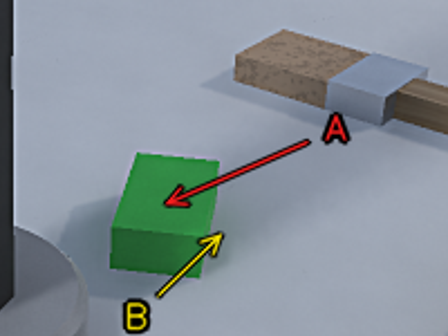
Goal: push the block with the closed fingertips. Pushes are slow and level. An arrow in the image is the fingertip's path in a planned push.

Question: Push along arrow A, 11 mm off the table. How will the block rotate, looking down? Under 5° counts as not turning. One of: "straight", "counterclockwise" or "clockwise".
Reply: counterclockwise
